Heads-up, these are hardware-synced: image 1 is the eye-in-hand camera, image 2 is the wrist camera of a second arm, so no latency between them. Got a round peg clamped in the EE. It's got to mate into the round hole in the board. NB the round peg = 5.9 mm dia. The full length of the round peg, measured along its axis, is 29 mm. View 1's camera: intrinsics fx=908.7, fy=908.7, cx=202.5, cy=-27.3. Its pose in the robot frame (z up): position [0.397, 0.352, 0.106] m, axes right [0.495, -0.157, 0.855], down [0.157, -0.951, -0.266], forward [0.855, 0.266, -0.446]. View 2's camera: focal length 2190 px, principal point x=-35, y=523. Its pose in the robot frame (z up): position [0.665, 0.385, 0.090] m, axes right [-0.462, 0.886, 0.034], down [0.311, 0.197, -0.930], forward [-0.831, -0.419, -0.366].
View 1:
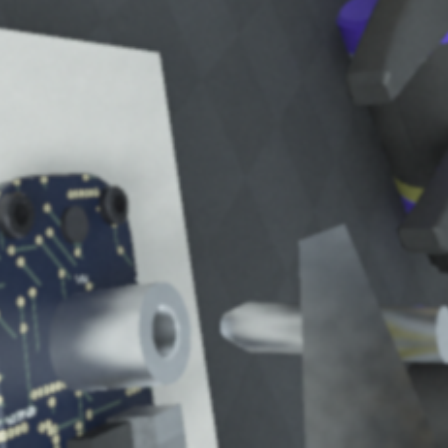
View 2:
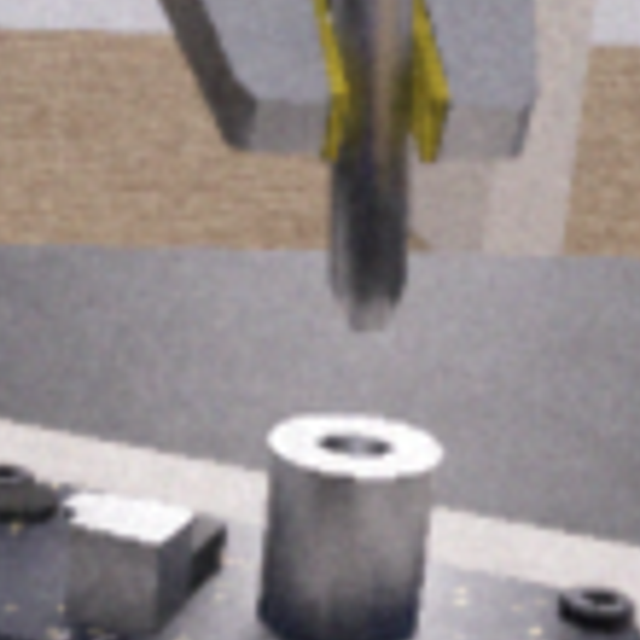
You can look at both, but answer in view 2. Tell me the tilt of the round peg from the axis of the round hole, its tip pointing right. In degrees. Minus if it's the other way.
5
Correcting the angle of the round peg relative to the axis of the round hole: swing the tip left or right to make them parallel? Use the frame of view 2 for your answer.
left
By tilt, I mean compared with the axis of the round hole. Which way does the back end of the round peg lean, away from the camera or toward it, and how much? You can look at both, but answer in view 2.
Away from the camera, 6 degrees.
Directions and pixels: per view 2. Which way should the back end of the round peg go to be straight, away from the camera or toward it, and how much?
Toward the camera, 6 degrees.
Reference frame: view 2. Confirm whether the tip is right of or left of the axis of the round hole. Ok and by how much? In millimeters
0.0 mm
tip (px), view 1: x=227, y=325
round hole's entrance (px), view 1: x=166, y=332
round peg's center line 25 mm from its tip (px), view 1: x=409, y=332
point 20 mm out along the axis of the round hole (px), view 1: x=300, y=317
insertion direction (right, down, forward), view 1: [-0.85, 0.27, 0.45]
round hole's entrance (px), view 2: x=355, y=444
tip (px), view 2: x=367, y=327
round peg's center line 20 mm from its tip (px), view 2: x=372, y=60
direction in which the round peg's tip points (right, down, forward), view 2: [0.03, 0.97, 0.26]
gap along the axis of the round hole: 9.5 mm
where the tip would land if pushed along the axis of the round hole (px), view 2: x=354, y=445
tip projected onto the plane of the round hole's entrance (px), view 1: x=166, y=332
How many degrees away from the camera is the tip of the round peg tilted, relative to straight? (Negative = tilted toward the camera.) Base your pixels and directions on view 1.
3°
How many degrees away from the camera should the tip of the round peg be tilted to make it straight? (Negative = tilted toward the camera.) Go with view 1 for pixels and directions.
-3°
